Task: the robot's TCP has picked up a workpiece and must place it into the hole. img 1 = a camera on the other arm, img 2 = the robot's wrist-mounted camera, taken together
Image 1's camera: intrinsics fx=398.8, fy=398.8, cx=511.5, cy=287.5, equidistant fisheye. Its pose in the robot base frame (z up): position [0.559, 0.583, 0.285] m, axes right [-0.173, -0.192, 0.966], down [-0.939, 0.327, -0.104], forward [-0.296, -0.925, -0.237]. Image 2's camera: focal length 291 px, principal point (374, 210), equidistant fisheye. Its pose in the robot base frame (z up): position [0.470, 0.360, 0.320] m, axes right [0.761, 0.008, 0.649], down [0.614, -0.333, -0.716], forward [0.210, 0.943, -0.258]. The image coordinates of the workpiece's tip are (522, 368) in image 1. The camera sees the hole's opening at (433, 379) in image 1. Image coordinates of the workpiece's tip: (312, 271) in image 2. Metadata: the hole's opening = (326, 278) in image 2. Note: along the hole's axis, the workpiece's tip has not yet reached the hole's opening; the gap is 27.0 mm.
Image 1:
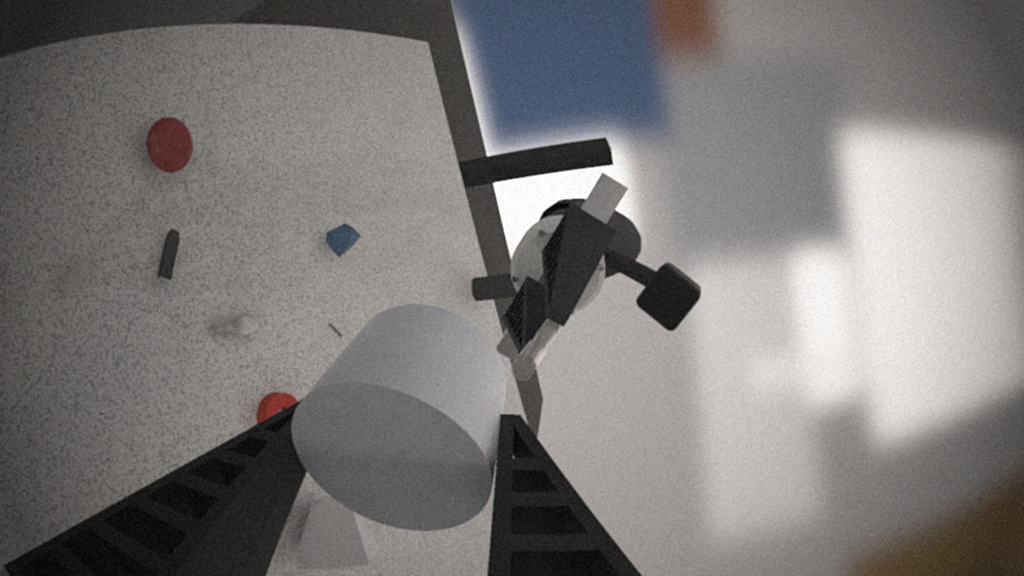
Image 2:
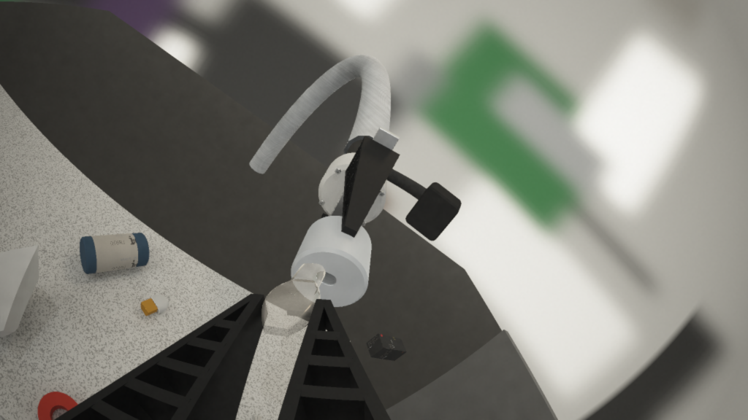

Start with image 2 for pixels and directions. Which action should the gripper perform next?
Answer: Tilt the workpiece's tail end 5.0° right and 15.4° farther from the camera, pivoting on its tip. Turn it 27.2° clockwise, as seen from its tail end. Move the workpiece 7.2 mm right and 25.7 mm farther from the camera. Then slide it straight in.
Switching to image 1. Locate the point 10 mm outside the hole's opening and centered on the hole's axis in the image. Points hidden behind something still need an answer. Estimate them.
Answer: (441, 361)
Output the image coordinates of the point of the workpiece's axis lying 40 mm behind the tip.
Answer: (548, 331)
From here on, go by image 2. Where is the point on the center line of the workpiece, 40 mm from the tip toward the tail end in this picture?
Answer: (282, 319)
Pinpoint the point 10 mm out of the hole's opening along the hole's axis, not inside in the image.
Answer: (322, 290)
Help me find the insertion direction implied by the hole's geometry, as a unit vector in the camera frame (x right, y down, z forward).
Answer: [0.05, -0.45, 0.89]
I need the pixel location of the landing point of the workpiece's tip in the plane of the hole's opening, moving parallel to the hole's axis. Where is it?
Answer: (324, 237)
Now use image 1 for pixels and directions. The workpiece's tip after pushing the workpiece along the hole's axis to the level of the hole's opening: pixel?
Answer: (518, 417)
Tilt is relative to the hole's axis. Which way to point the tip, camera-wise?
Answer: Away from the camera.
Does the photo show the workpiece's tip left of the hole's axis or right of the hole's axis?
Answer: Right
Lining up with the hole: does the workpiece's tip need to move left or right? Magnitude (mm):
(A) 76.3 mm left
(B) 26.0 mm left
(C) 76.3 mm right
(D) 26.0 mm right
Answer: B
